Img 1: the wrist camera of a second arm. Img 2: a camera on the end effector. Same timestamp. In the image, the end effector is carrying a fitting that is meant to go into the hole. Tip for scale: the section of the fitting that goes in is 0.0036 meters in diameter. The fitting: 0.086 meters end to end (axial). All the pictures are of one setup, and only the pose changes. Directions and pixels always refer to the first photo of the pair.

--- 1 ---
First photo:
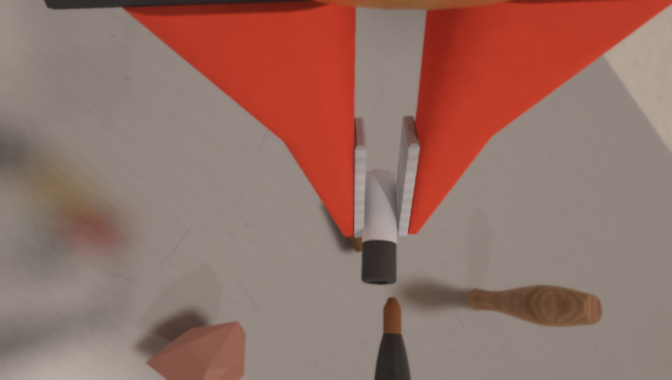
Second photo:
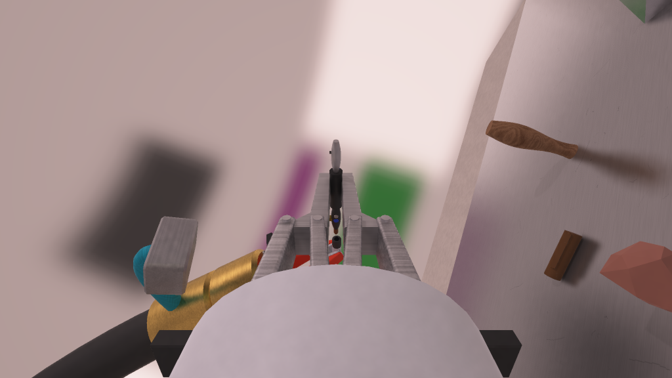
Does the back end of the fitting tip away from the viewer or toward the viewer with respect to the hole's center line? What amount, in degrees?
0 deg
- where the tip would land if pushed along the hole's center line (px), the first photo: (392, 283)
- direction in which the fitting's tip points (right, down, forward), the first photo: [0.04, -0.94, 0.34]

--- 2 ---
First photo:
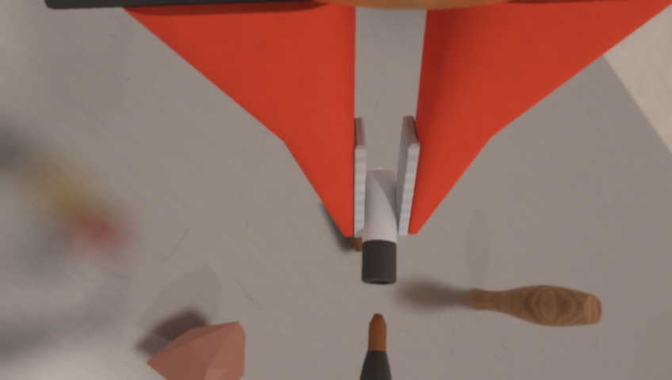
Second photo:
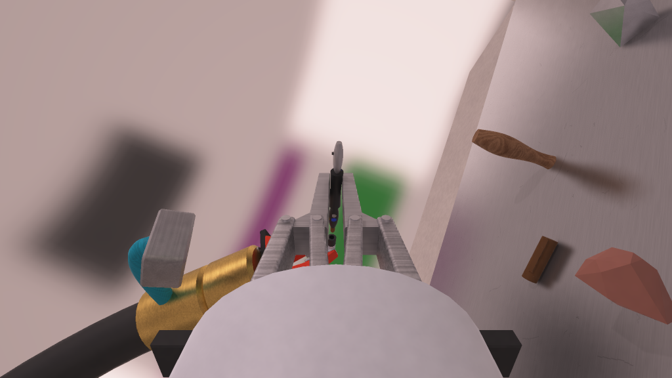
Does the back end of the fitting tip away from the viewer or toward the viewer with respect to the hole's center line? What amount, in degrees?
toward, 1 deg
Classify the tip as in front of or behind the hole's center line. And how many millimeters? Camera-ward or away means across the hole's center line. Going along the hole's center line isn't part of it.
0 mm
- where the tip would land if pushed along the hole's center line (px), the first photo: (378, 282)
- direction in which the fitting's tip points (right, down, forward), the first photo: [0.07, -0.93, 0.36]

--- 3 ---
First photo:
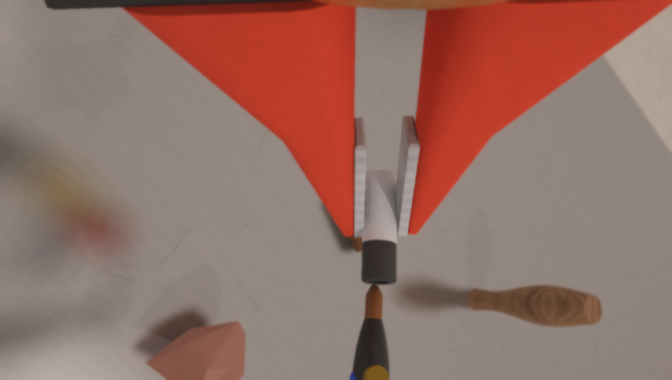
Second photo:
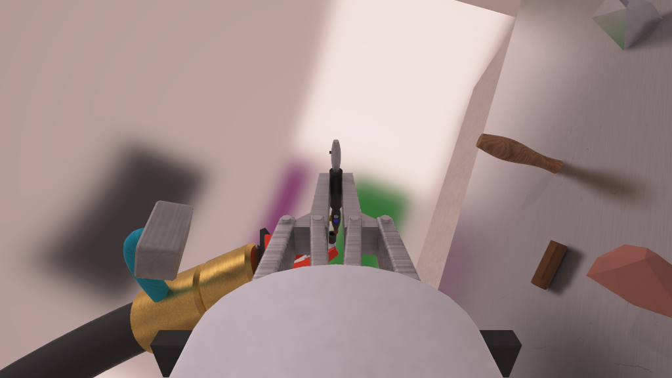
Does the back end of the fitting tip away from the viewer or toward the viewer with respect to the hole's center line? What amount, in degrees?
toward, 4 deg
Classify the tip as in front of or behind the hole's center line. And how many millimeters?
behind, 3 mm
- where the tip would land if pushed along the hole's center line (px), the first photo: (374, 284)
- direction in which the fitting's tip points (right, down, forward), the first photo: [0.08, -0.91, 0.40]
